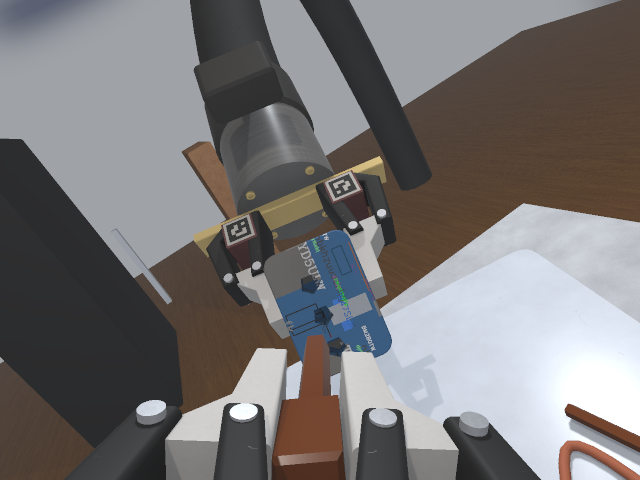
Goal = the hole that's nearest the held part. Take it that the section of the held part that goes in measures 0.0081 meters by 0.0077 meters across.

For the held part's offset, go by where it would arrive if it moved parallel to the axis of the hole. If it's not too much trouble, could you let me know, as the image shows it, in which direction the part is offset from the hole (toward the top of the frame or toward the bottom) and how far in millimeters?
Toward the bottom of the frame, 0.8 mm
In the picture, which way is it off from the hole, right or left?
left
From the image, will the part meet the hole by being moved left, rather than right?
No
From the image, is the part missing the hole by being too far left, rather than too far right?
Yes
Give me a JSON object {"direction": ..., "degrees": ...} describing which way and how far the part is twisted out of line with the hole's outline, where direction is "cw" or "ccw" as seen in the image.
{"direction": "cw", "degrees": 17.3}
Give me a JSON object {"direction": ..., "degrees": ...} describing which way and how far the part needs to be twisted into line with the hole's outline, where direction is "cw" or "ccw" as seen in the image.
{"direction": "ccw", "degrees": 17.3}
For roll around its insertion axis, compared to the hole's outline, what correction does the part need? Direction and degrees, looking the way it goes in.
Counterclockwise 17.3°
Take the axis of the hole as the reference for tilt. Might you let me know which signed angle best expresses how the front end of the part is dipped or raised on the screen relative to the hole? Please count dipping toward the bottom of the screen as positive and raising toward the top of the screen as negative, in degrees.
-5.2°
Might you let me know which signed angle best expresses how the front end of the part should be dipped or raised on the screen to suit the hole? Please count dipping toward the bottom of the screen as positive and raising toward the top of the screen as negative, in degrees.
+5.2°
